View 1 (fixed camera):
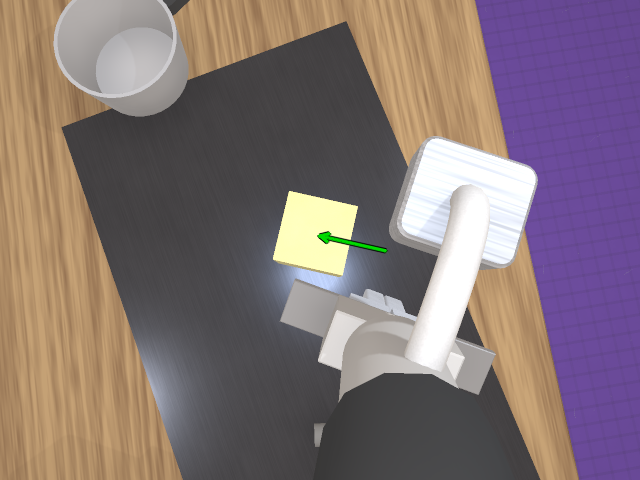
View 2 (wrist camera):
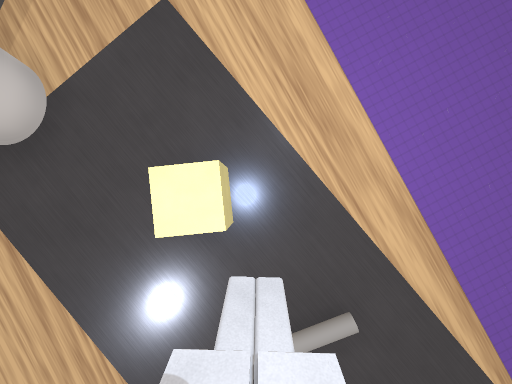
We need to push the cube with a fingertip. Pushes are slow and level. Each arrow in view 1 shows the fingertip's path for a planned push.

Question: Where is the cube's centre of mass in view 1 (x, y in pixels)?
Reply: [315, 236]
